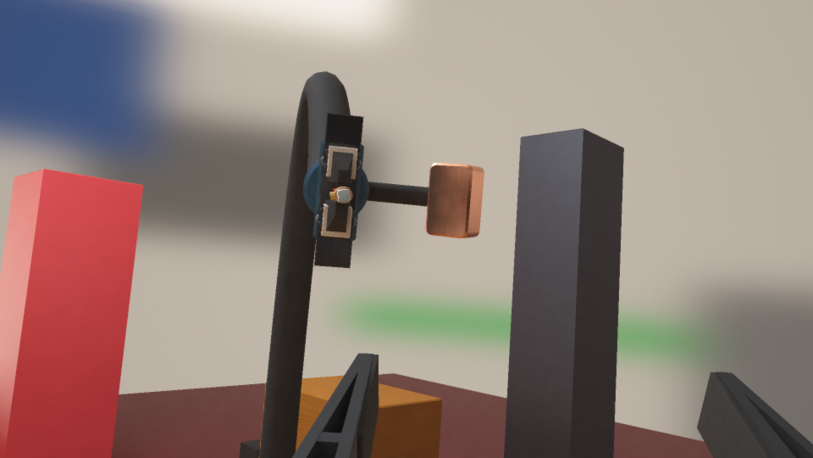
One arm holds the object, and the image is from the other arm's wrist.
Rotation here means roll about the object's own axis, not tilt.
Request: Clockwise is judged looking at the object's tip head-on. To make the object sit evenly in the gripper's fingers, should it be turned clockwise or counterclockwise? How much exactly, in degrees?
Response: 12° clockwise
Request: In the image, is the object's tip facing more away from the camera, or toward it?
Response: Toward
